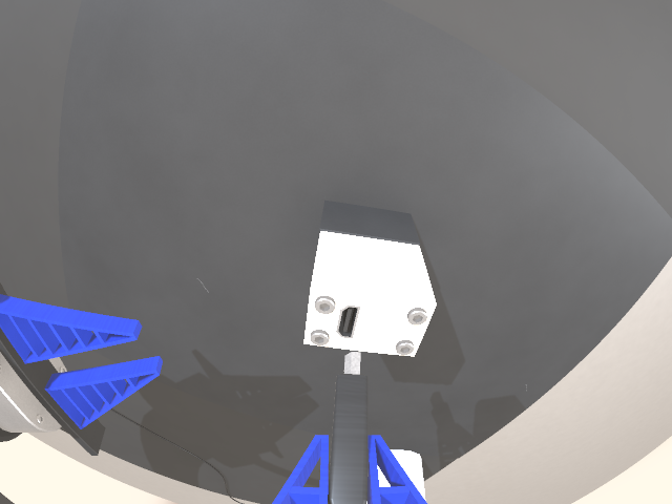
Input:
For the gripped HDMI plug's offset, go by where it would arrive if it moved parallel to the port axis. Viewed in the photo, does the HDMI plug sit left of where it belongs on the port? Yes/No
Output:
No
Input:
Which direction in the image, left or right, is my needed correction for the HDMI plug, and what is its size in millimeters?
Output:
Left, 2 mm
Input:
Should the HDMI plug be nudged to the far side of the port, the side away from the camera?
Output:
No
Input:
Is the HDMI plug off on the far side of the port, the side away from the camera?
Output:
Yes
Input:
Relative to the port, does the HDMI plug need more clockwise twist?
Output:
Yes.
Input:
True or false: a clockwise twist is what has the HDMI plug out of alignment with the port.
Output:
False
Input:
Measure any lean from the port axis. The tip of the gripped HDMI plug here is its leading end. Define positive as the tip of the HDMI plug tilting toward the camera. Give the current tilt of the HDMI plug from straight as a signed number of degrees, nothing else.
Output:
3
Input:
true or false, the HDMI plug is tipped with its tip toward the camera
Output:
true
